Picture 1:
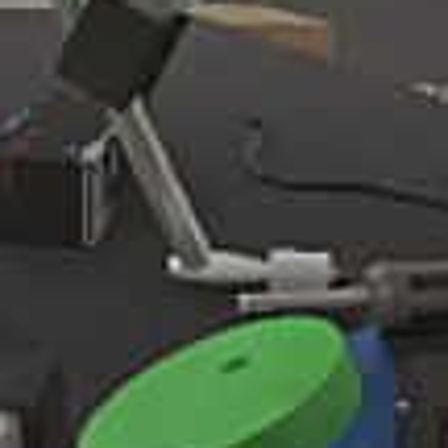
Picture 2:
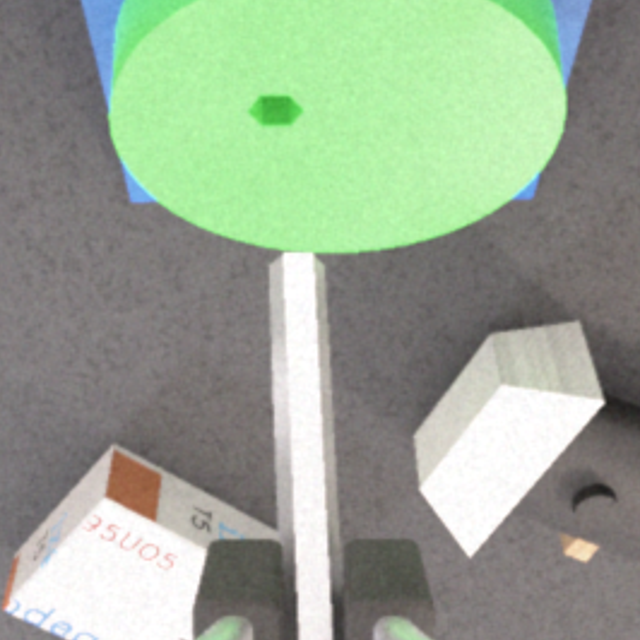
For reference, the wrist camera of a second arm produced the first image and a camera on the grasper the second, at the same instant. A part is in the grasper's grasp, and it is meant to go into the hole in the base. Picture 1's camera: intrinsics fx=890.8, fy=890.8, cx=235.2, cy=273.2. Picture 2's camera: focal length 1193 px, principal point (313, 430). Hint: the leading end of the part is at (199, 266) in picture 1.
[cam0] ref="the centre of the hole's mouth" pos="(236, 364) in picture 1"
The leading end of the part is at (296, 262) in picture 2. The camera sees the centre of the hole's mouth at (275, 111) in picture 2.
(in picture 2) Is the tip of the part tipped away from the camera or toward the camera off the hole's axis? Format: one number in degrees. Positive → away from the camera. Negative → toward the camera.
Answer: -1
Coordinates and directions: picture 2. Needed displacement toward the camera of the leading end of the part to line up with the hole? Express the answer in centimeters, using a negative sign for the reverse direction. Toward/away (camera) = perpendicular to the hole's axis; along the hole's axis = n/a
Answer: -0.28
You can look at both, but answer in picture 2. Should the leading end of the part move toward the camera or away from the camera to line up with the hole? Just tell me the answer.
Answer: Away
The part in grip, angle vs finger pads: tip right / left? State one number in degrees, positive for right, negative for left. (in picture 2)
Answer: -3
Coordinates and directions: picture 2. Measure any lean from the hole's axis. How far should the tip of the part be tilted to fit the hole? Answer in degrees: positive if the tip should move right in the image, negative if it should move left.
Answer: +2°
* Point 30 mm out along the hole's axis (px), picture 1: (184, 249)
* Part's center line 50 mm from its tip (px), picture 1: (96, 54)
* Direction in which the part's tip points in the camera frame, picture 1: [0.41, 0.86, 0.30]
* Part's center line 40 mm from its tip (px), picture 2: (310, 565)
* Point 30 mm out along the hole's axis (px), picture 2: (275, 301)
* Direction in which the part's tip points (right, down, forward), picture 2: [-0.04, -0.93, 0.37]
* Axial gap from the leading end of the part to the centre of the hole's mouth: 2.59 cm
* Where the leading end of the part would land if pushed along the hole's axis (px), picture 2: (295, 98)
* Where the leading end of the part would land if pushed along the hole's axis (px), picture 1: (244, 366)
